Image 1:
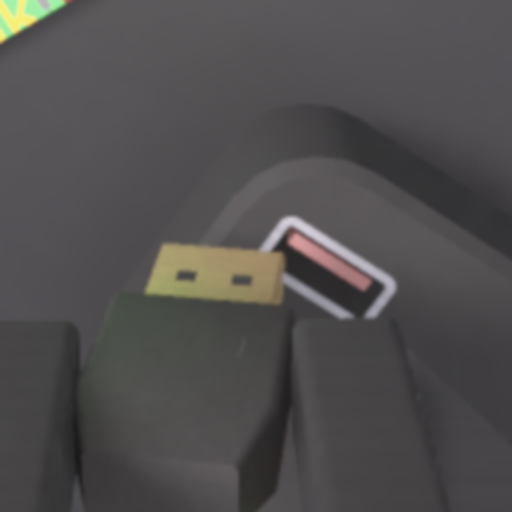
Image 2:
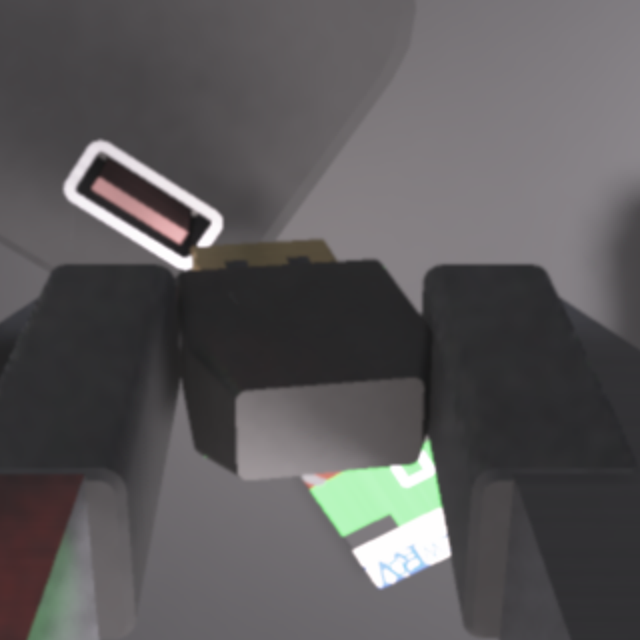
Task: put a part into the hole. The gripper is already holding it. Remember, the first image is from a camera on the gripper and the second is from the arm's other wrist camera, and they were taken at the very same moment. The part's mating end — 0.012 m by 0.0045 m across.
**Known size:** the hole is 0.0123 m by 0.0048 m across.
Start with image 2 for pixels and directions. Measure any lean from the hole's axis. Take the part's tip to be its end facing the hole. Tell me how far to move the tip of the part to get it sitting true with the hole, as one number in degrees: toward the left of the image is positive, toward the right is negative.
-9°
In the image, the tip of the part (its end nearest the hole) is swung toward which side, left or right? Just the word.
left
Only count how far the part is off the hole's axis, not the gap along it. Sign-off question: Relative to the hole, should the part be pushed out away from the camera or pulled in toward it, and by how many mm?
In toward the camera, 1.3 mm
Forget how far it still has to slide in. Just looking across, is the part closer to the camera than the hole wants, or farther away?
farther away
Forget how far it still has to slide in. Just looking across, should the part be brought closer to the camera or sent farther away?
closer
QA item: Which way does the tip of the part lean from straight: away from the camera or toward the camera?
The tip leans 5° away from the camera.
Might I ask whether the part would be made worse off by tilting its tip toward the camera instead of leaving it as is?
No
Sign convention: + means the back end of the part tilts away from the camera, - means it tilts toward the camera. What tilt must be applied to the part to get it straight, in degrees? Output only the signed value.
+5
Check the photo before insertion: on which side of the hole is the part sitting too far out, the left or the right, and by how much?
The right, 11.2 mm
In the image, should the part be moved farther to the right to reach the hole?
No
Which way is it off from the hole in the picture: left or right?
Right
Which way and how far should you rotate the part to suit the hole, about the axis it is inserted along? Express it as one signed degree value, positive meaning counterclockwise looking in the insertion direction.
-35°
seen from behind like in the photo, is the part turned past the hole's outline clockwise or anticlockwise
anticlockwise
